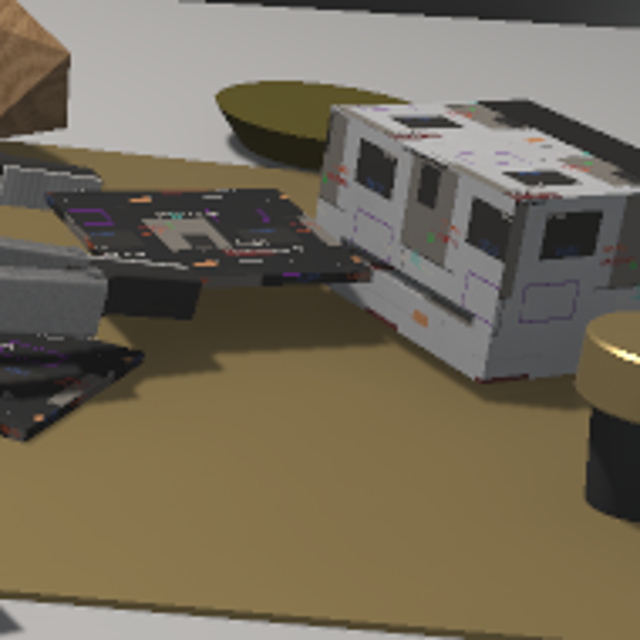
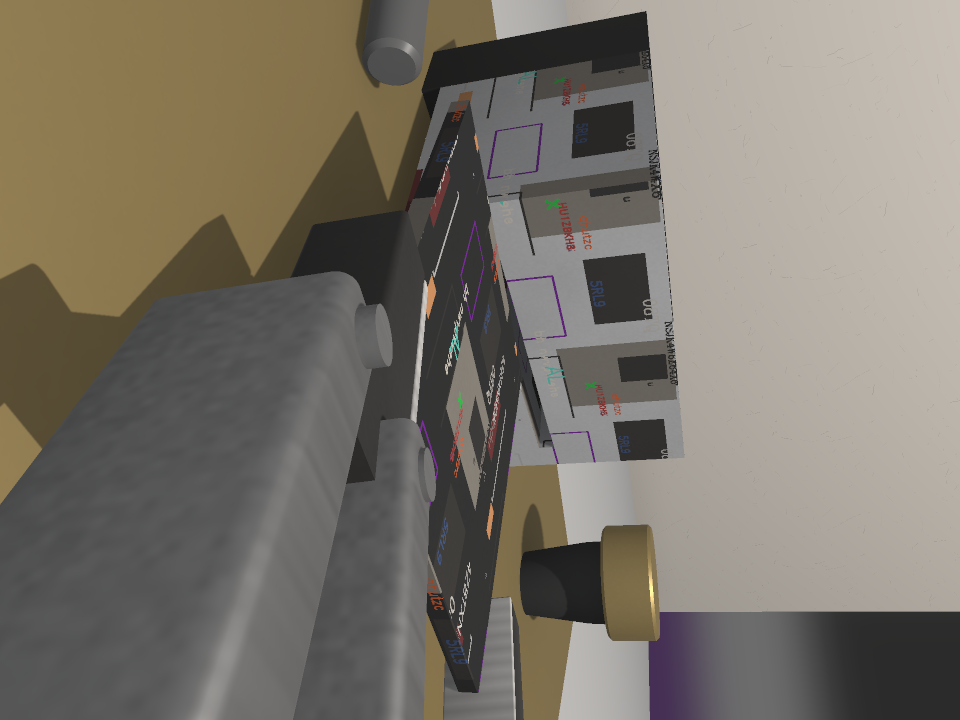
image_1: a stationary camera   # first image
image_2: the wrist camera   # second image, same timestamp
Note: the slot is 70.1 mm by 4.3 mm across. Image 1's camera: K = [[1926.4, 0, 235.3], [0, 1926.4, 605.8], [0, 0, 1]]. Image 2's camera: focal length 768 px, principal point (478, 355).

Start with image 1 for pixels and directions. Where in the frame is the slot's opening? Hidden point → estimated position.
(403, 280)
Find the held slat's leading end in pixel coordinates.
(322, 233)
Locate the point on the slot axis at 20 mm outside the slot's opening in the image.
(347, 284)
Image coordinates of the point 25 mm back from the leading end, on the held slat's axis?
(249, 235)
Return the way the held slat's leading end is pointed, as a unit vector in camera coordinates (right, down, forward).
[0.91, -0.10, 0.41]
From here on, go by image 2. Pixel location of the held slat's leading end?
(491, 255)
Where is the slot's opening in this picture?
(522, 365)
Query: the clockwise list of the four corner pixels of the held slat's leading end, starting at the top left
(451, 101), (469, 99), (521, 374), (507, 375)
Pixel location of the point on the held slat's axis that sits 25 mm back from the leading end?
(475, 328)
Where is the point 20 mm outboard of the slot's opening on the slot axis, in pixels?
(516, 427)
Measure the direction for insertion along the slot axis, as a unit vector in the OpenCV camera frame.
[0.11, -0.73, 0.67]
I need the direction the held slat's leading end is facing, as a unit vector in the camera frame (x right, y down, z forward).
[0.13, -0.65, 0.75]
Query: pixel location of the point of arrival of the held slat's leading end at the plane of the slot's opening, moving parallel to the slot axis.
(492, 244)
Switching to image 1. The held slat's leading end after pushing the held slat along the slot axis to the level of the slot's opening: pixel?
(333, 232)
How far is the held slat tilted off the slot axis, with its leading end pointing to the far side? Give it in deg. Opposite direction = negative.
-6
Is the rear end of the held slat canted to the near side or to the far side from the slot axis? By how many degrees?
6 degrees to the far side
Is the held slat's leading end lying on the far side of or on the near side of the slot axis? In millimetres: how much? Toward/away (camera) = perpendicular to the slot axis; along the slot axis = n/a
36.3 mm to the far side
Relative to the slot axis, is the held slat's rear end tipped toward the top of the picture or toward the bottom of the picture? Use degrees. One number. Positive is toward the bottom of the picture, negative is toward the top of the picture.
-2
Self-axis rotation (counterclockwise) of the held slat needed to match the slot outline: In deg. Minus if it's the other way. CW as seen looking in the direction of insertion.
+3
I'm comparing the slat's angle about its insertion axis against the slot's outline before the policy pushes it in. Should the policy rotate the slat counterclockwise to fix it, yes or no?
Yes.
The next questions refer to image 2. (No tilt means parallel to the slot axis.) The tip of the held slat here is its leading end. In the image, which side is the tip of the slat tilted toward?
Right
